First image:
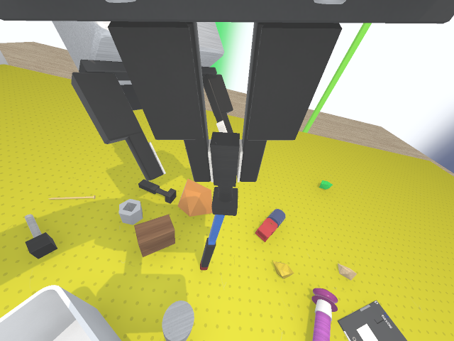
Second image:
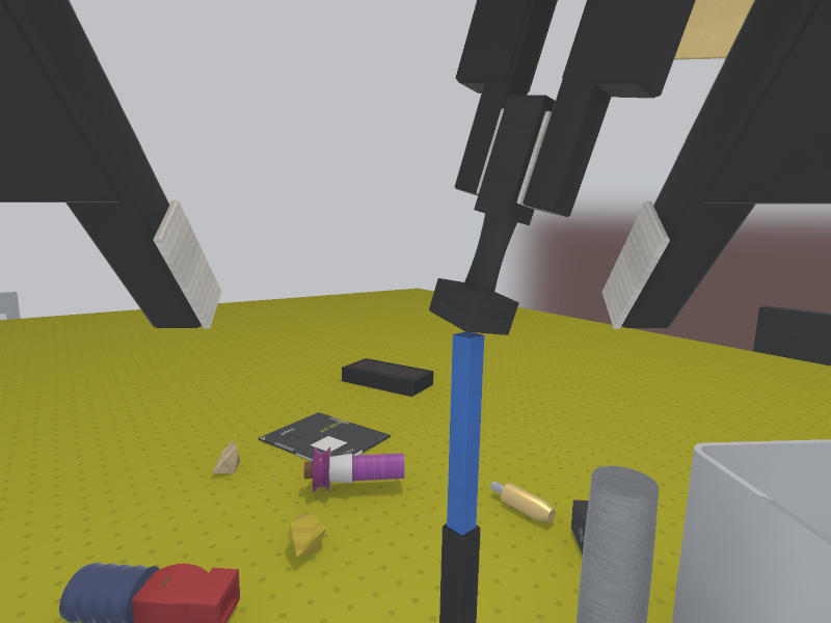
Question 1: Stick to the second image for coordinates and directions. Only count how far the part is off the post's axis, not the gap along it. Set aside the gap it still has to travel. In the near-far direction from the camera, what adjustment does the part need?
Move it nearer the camera.
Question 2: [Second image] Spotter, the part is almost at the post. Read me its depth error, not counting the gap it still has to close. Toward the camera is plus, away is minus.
-1.8 mm
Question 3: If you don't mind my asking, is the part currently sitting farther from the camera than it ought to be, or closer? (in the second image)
farther
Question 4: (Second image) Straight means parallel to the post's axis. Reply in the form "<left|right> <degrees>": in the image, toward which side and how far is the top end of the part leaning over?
right 15
